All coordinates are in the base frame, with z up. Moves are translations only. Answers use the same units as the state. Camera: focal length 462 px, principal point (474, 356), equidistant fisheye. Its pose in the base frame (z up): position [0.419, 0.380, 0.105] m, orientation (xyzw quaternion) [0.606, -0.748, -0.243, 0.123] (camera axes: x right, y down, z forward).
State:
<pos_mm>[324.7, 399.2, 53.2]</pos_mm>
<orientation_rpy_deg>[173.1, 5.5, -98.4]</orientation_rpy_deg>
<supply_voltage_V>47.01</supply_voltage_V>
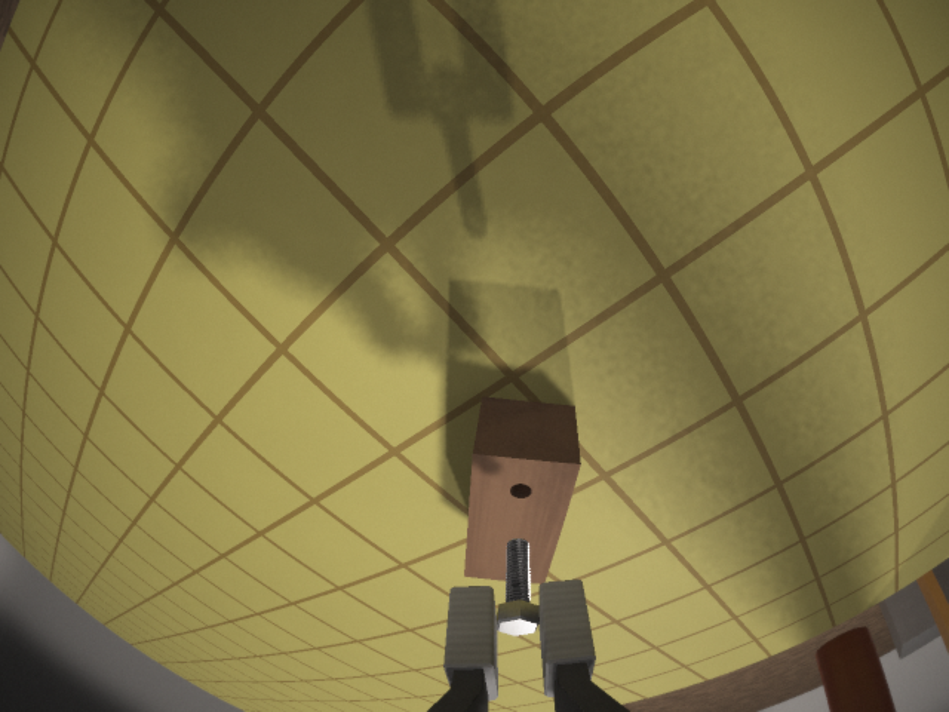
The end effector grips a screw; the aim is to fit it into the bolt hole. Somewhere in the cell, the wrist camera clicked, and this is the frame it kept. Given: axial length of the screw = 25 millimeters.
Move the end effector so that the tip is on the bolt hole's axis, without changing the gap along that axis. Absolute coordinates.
[324.9, 399.2, 53.2]
